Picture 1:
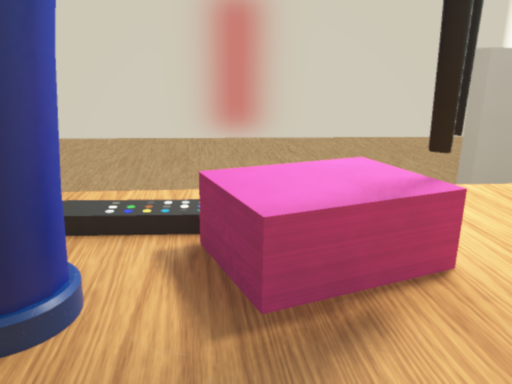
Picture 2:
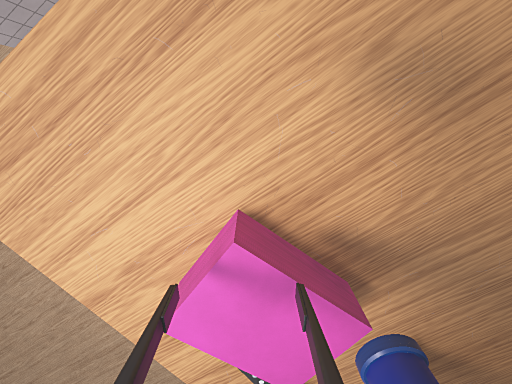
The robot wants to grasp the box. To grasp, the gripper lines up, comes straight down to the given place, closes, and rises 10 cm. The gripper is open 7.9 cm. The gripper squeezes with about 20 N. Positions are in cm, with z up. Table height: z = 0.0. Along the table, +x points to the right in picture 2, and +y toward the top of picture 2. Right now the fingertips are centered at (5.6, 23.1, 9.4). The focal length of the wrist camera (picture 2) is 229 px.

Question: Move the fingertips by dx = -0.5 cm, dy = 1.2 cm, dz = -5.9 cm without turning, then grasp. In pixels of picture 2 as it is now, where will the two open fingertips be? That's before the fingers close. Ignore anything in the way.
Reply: (191, 230) and (279, 230)

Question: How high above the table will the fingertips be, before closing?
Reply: 3.5 cm

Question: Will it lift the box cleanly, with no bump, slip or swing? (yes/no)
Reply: no

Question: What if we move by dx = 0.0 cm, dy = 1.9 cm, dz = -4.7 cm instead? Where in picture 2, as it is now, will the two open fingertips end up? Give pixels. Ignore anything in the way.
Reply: (192, 230) and (287, 229)

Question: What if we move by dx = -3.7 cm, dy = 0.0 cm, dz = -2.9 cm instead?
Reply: (143, 263) and (243, 262)

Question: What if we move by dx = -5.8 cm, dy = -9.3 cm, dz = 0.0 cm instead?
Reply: (121, 380) and (218, 379)

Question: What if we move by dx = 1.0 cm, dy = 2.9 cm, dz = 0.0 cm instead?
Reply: (189, 254) and (314, 253)
